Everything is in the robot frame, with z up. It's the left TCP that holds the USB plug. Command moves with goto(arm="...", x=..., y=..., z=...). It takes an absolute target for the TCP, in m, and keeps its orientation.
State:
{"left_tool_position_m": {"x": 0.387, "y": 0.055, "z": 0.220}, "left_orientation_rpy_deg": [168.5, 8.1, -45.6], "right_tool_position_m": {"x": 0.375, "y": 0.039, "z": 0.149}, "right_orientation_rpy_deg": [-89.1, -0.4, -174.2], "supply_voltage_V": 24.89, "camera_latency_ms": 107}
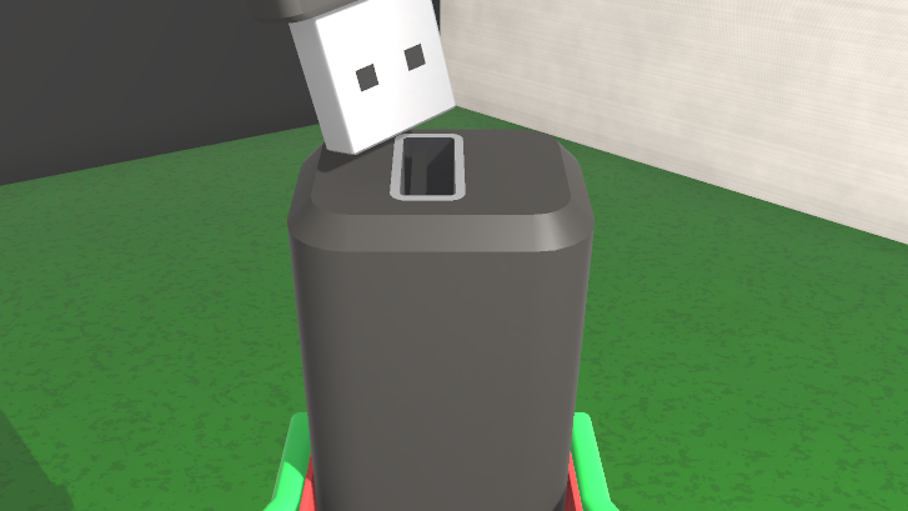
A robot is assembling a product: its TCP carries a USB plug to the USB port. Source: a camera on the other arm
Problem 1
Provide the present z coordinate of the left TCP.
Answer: 0.220
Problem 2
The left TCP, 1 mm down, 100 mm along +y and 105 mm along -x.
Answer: goto(arm="left", x=0.282, y=0.155, z=0.219)
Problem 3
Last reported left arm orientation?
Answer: [168.5, 8.1, -45.6]
